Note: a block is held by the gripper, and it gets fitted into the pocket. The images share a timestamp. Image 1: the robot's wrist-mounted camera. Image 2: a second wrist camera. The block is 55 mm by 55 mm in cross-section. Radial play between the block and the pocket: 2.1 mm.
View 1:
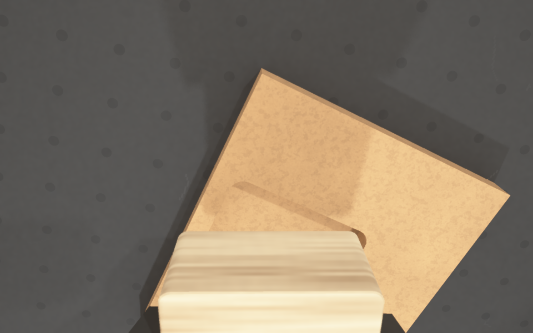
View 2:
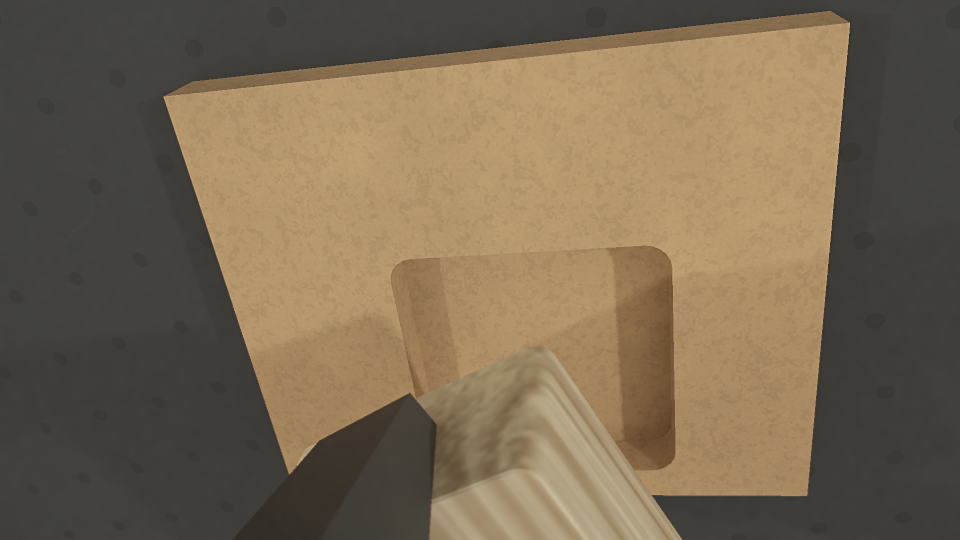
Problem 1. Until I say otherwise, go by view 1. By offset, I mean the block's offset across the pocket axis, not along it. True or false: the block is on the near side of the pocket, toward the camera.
True
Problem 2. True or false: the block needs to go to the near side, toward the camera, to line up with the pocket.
False
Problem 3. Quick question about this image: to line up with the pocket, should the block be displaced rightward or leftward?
It should be displaced rightward.
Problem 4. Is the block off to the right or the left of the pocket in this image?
The left
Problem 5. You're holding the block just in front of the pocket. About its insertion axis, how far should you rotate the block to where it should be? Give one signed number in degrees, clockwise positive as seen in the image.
+25°
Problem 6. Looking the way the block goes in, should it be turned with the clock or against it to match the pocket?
With it
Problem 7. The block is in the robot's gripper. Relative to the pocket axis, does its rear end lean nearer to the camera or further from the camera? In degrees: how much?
0°
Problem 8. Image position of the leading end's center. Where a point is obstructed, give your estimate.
(267, 304)
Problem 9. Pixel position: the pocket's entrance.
(271, 266)
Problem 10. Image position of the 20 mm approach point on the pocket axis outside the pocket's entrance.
(273, 298)
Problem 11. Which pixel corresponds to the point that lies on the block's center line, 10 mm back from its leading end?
(268, 326)
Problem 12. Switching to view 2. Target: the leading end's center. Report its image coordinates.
(493, 503)
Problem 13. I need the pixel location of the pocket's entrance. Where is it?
(537, 370)
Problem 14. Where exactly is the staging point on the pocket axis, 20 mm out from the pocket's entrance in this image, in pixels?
(530, 429)
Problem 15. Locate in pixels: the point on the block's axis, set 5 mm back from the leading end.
(490, 523)
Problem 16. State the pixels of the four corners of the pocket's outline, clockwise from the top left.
(386, 260), (672, 243), (675, 470), (431, 470)
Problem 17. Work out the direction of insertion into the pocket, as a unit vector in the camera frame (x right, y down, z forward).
[0.14, -0.47, 0.87]
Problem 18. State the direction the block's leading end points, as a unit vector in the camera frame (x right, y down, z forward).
[0.14, -0.47, 0.87]
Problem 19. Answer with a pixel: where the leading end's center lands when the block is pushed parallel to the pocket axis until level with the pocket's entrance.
(512, 393)
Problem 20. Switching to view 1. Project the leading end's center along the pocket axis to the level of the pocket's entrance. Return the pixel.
(265, 248)
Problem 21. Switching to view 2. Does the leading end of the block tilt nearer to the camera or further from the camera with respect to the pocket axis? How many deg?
0°
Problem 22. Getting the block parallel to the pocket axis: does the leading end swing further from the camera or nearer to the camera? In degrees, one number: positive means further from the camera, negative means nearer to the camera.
0
